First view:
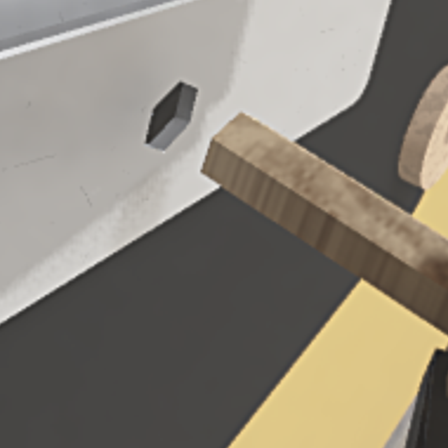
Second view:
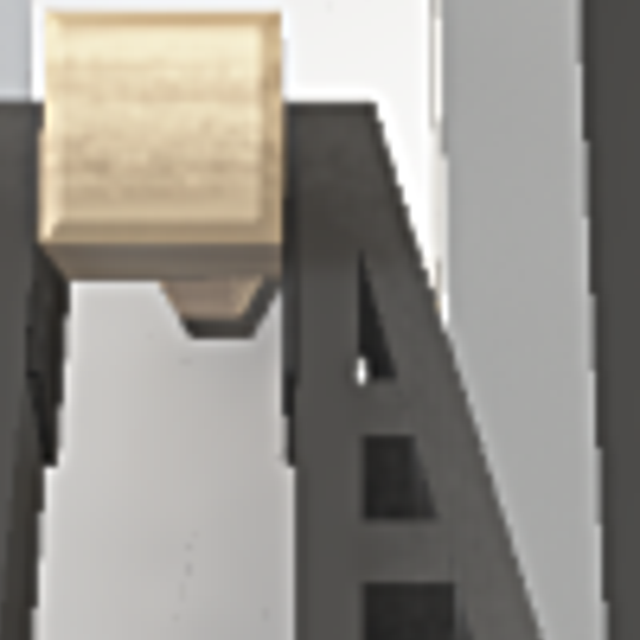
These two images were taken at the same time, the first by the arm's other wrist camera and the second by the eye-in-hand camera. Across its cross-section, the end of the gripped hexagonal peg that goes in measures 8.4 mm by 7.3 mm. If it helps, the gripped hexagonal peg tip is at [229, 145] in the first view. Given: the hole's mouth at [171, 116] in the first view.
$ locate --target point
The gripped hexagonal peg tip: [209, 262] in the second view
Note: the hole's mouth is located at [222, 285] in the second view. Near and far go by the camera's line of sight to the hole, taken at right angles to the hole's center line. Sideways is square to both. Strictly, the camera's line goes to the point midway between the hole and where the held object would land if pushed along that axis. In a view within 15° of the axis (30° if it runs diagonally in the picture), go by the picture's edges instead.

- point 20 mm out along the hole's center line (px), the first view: [329, 191]
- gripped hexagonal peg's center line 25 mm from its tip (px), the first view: [421, 268]
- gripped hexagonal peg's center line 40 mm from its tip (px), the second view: [170, 151]
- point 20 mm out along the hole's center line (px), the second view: [182, 217]
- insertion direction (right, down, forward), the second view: [0.08, 0.32, 0.94]
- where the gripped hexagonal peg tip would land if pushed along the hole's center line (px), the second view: [223, 286]
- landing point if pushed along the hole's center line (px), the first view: [171, 117]
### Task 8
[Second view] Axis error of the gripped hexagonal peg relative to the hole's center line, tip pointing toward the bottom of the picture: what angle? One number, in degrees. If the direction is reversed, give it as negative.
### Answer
-4
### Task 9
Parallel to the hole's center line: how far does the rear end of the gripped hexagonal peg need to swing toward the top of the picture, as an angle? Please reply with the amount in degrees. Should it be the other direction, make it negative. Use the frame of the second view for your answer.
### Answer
4
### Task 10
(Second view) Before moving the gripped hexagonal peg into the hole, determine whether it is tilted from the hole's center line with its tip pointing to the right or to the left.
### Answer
left
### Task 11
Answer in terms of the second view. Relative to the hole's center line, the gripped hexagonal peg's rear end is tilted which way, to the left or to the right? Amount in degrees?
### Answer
right, 5°
